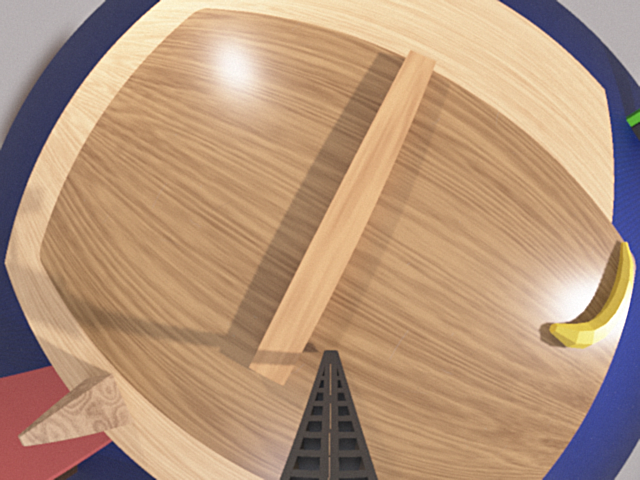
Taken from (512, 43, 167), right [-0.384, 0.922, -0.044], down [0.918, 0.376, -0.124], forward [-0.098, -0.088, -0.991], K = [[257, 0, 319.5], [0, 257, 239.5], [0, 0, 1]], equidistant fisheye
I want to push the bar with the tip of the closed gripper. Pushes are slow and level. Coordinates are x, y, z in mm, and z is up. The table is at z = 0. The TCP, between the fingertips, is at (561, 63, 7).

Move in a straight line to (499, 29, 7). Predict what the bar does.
It slides, and turns clockwise by about 10° (seen from above).

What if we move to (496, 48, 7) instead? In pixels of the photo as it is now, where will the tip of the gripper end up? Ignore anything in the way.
(347, 251)
